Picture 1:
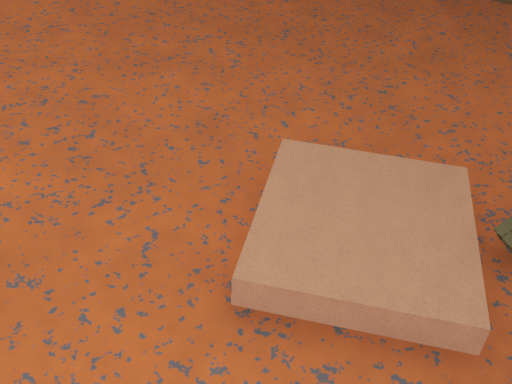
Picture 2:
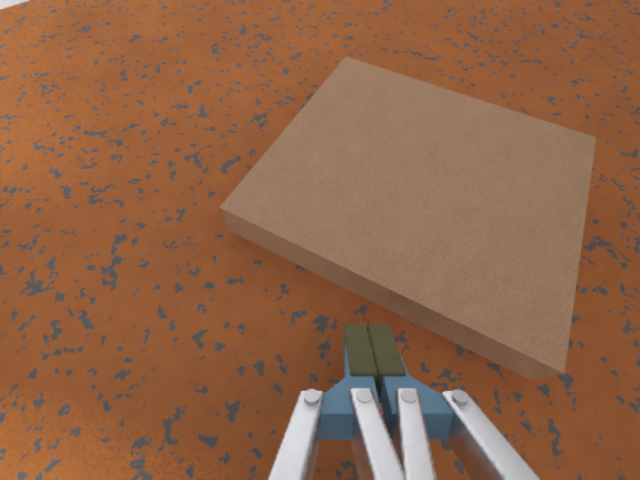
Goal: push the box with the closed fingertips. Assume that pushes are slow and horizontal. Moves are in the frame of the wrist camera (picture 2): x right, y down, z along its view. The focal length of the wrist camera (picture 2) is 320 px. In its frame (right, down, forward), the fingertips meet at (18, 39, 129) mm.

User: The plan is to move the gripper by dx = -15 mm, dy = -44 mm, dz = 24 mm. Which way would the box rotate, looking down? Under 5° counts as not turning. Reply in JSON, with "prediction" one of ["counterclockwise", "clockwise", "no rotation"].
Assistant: {"prediction": "clockwise"}

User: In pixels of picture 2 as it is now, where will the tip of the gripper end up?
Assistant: (327, 230)
